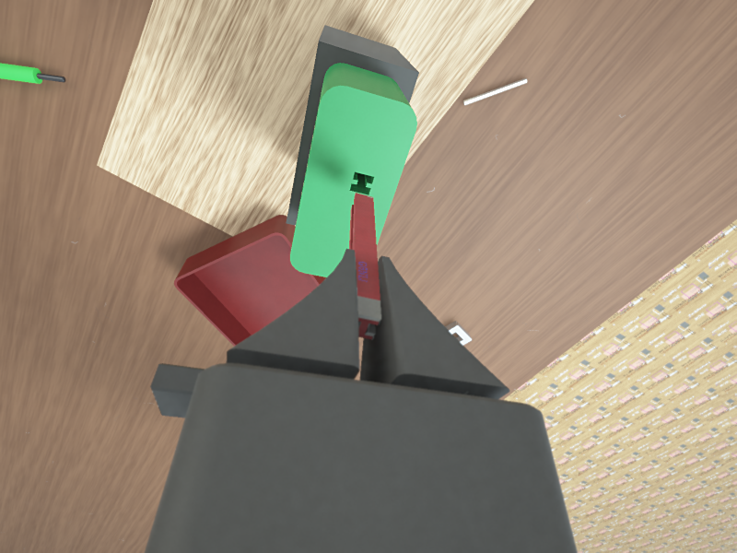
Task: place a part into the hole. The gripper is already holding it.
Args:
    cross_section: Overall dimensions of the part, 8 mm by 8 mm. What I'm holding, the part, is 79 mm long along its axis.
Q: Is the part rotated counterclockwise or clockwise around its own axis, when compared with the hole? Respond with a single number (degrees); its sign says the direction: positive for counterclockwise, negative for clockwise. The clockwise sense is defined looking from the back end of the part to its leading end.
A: 0.0
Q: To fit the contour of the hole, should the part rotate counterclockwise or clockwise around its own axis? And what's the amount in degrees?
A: 0.0°
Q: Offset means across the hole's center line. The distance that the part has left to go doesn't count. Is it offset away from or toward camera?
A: Away
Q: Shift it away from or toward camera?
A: Toward
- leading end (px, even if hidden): [362, 202]
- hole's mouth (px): [361, 183]
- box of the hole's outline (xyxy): [350, 172, 373, 194]
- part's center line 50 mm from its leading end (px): [362, 267]
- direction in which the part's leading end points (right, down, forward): [-0.01, -0.59, 0.81]
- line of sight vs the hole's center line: 22.9°
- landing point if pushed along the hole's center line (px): [360, 189]
